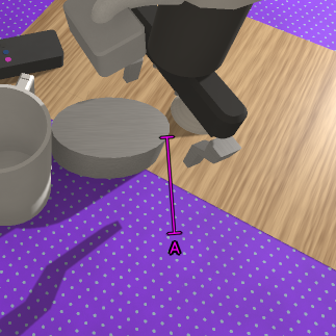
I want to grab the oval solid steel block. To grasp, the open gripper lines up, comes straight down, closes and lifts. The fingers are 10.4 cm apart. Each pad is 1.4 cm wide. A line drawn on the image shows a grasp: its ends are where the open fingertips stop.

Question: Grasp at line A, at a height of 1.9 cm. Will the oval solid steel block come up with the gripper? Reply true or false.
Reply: false
